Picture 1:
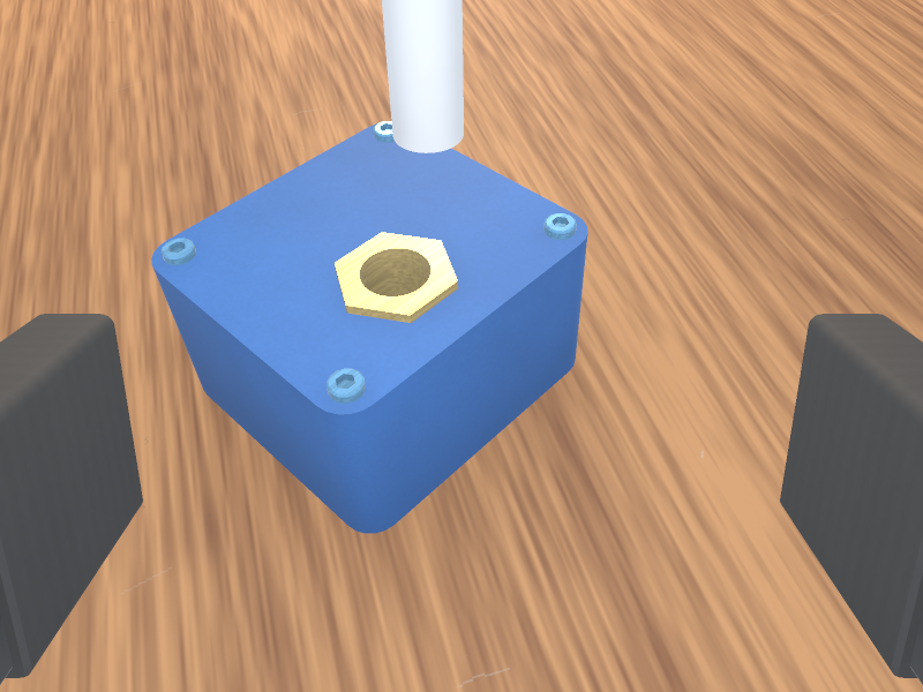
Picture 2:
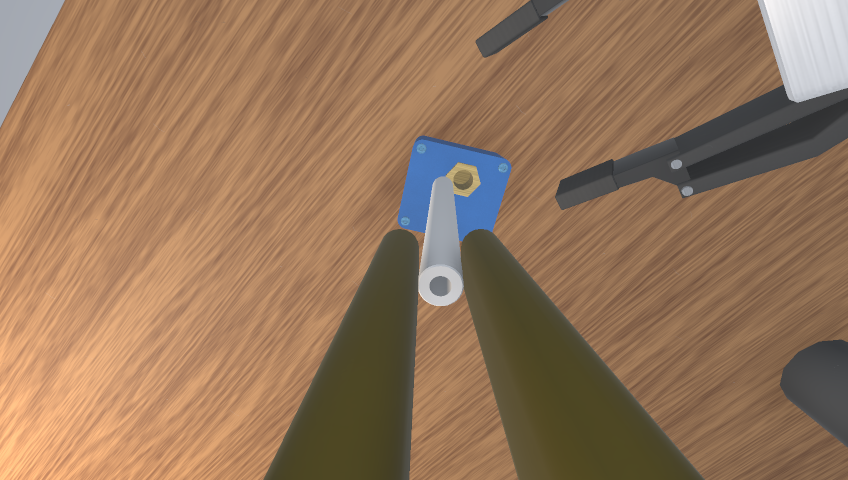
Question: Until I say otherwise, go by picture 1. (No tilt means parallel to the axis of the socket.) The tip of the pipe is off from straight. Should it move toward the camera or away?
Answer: away

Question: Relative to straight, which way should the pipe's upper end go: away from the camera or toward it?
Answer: Its upper end should go toward the camera.

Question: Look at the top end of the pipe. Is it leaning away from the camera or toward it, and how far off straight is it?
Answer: Away from the camera, 2 degrees

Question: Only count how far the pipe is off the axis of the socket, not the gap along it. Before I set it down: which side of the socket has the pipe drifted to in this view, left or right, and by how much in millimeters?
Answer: Right, 8 millimeters

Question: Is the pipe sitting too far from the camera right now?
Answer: Yes

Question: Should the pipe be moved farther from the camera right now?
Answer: No
